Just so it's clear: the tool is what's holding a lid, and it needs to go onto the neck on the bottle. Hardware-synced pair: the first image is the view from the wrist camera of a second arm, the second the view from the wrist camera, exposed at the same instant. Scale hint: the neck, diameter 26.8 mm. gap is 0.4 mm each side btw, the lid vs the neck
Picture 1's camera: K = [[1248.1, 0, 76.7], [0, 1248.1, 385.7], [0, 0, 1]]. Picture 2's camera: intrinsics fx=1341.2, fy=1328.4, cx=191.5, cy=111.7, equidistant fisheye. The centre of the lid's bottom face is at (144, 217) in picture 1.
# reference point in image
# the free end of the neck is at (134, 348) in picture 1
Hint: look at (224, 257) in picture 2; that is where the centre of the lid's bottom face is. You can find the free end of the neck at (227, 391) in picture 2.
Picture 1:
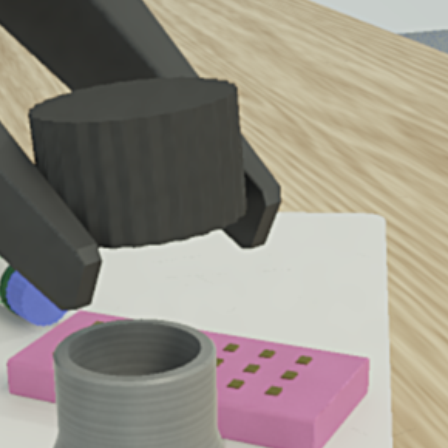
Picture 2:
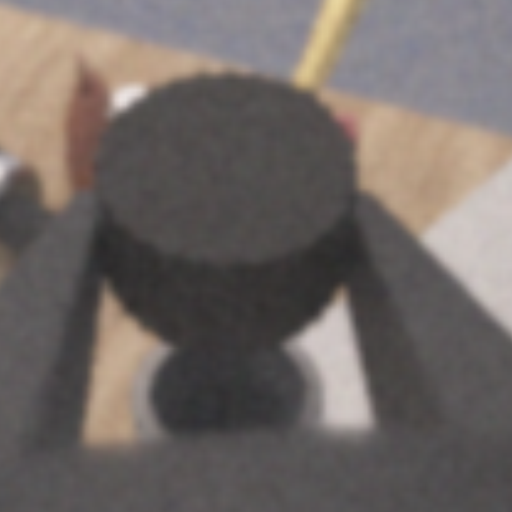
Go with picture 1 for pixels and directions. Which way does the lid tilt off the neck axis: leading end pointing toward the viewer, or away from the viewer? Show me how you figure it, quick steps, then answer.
If it were straight, the lid would be seen about 73° from end-on
It's seen about 74° from end-on
Its tail end leans 74 - 73 = 1° away from the viewer, so its leading end points toward the viewer
Answer: toward

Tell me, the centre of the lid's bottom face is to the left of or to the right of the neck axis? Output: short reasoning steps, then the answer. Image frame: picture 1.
Leading end at (144, 217), neck at (134, 348)
Gap along the axis ≈ 23.2 mm
Pushed straight on, it lands at (148, 355)
Its miss has a component of 14.5 px to the right
Scale that way ≈ 6.15 px/mm
Offset = 14.5 / 6.15 = 2.4 mm
Answer: right

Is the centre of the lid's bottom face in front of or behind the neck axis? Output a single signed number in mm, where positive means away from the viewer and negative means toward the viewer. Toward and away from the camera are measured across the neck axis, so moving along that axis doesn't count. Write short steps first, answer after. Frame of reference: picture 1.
Picture 1: leading end at (144, 217), neck at (134, 348)
Picture 2: leading end at (224, 257), neck at (227, 391)
Let g be the gap along the axis, d the offset away from picture 1's camera, and s the offset to the right in picture 1
s ≈ 2.4 mm
In picture 1 it looks 20.0 mm out along the axis: 0.92 g + 0.4 d = 20.0
In picture 2 it looks 17.2 mm out along the axis: 0.6 g - 0.64 d + 0.48 s = 17.2
Solving: g = 23.2 mm, d = -3.3 mm
Answer: -3.3

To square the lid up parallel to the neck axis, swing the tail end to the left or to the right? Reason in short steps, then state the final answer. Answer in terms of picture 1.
Leading end at (144, 217)
10 mm back along its center line: (137, 153)
If it were straight, that would be at (142, 153)
The difference has a component of 4.9 px to the left
At about 6.66 px/mm, that's 4.9 / 6.66 = 0.7 mm
Its tail end leans asin(0.7 / 10) = 4° that way, so its leading end points to the right
Answer: right
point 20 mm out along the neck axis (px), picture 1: (129, 231)
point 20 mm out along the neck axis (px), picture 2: (224, 297)
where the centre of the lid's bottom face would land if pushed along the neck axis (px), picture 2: (227, 367)
